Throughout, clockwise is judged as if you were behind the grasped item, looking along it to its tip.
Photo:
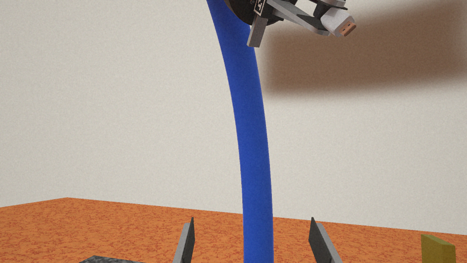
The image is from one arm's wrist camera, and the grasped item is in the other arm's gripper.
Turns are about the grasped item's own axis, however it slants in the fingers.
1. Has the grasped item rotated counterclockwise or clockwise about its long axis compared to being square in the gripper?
counterclockwise
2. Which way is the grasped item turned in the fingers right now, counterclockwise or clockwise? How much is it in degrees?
28.3 degrees counterclockwise
